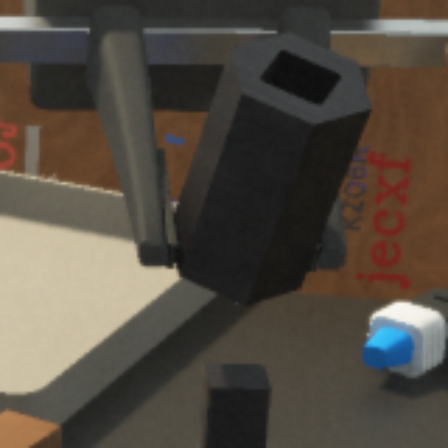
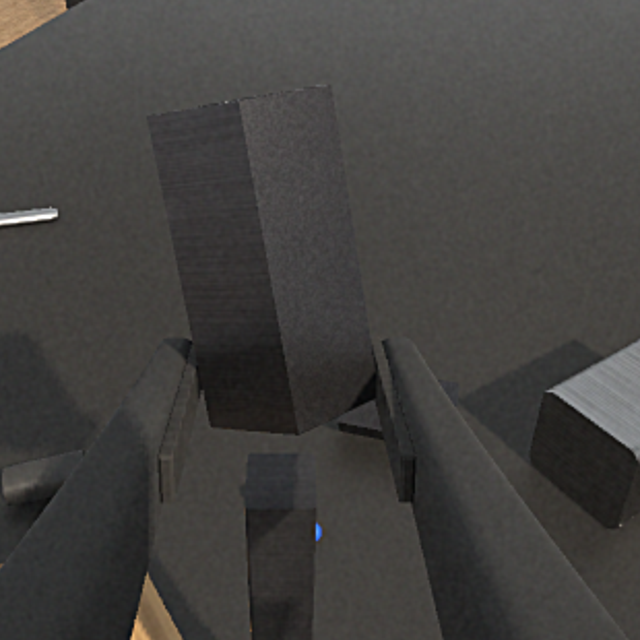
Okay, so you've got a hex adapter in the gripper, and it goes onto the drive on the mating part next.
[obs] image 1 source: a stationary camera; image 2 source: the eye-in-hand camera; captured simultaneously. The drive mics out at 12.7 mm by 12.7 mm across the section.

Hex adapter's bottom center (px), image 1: [233, 259]
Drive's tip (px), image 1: [237, 376]
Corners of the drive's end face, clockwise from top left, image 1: [203, 363], [263, 364], [271, 388], [209, 387]
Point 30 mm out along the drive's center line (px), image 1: [247, 241]
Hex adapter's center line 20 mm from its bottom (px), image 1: [261, 185]
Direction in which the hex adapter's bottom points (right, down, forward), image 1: [-0.14, 0.72, 0.68]
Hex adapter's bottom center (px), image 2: [292, 393]
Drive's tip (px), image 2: [280, 479]
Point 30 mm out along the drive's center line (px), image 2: [280, 352]
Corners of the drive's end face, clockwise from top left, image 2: [247, 452], [314, 452], [317, 509], [244, 509]
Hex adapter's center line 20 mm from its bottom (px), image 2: [271, 274]
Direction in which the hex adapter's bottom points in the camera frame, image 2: [0.17, 0.97, 0.19]
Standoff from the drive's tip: 24.6 mm
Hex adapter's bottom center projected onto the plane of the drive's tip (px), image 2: [291, 496]
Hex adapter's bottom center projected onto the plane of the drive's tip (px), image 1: [225, 368]
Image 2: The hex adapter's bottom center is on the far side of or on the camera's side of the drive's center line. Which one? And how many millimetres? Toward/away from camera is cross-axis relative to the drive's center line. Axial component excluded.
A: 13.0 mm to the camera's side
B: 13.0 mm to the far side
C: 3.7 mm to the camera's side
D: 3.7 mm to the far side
C
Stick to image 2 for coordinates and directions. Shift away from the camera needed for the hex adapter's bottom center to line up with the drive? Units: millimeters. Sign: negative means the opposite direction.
+3.7
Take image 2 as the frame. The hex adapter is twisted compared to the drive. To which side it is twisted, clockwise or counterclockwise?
Clockwise
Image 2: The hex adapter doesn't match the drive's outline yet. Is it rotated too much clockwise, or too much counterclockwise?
It's rotated too much clockwise.
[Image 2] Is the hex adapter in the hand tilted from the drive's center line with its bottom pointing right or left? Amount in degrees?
10° right
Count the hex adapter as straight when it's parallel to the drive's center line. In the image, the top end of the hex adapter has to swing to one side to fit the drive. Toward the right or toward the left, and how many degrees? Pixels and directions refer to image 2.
Toward the right, 10°
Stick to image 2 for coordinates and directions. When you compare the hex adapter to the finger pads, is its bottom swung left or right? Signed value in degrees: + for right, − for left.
+10
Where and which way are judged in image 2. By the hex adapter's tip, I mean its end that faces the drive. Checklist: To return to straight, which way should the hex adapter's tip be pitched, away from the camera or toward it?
The tip should be pitched 19° away from the camera.
